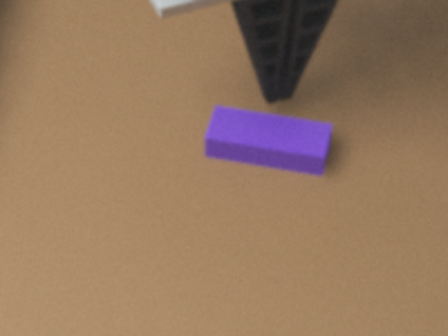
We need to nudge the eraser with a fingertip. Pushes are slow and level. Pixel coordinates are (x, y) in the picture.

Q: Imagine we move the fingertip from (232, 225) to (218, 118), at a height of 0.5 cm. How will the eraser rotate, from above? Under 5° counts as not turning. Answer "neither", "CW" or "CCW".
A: CW
